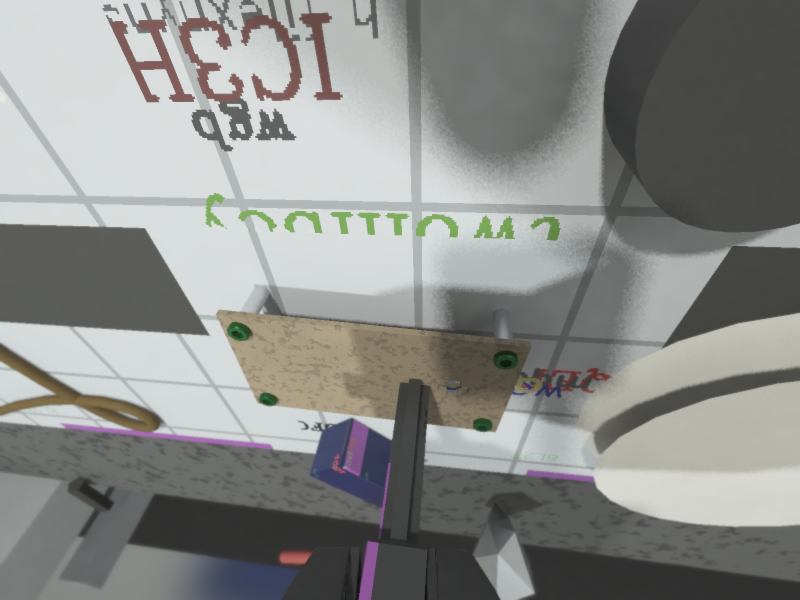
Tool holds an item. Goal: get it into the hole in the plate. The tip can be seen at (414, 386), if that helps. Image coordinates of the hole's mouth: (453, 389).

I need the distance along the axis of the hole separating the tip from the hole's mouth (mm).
0.1 mm
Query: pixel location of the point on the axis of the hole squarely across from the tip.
(453, 389)
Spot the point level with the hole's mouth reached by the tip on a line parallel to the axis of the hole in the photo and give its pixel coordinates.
(414, 385)
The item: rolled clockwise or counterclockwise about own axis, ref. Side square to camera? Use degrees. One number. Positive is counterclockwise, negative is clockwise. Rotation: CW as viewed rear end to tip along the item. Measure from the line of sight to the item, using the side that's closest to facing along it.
1
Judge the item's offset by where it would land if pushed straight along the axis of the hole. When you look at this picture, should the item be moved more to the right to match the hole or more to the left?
right
